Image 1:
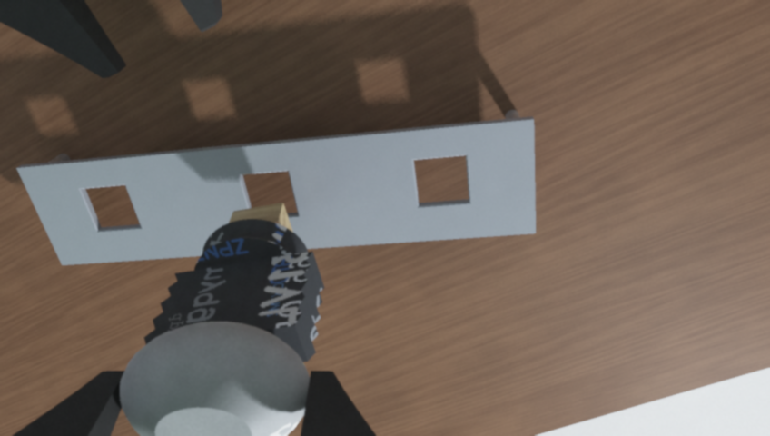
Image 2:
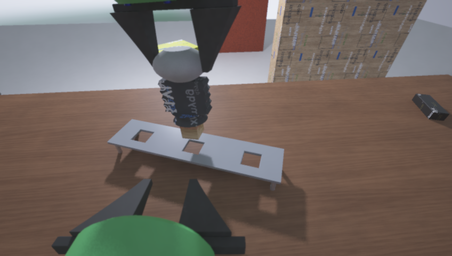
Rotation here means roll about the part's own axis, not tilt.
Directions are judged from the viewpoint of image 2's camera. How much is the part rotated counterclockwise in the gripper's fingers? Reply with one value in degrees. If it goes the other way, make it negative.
11

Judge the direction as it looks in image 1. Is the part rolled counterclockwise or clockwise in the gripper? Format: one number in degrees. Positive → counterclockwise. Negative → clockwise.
11

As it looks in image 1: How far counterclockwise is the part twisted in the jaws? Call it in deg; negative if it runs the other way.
11

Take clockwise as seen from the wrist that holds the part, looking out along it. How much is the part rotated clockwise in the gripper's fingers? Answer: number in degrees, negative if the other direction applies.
-11
